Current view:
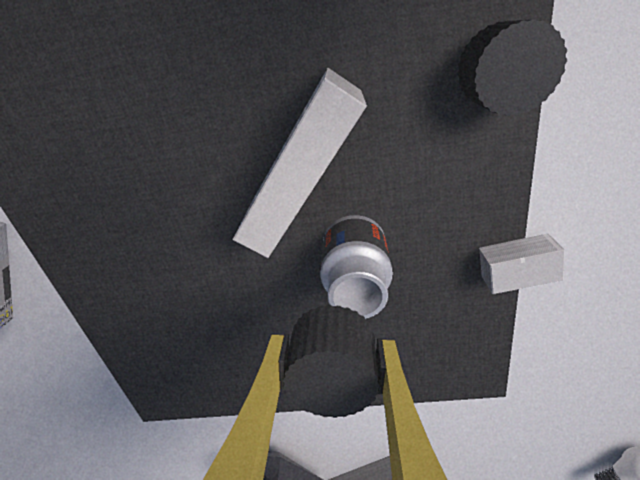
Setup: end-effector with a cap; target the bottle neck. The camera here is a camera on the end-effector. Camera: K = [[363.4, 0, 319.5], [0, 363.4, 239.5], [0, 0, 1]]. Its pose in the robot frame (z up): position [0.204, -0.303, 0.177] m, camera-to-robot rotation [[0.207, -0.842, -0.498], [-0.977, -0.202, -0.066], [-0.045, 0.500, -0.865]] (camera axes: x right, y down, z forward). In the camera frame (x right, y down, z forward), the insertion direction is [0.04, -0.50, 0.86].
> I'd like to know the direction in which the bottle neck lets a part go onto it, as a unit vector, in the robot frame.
[0.00, 0.00, -1.00]

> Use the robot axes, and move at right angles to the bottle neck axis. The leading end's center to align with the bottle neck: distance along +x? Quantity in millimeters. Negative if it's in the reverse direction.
+5

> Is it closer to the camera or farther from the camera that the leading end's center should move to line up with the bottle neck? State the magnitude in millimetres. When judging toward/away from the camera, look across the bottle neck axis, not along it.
closer, 2 mm

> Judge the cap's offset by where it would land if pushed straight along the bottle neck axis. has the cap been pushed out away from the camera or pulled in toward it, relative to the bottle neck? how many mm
pushed out away from the camera, 2 mm

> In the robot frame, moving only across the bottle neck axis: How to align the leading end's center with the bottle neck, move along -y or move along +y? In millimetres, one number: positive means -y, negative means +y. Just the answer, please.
+10

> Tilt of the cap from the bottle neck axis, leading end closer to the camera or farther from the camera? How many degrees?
farther, 2°

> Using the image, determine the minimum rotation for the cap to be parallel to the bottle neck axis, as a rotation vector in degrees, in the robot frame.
[1, -2, 0]
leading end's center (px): (332, 337)
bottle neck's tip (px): (357, 297)
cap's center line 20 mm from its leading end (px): (331, 378)
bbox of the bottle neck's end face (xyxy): [329, 273, 386, 319]
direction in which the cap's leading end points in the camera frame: [0.06, -0.47, 0.88]
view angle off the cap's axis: 43°
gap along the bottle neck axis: 23 mm
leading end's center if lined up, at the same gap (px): (360, 334)
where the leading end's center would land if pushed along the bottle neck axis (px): (333, 301)
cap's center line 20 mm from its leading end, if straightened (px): (332, 379)
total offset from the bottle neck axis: 11 mm
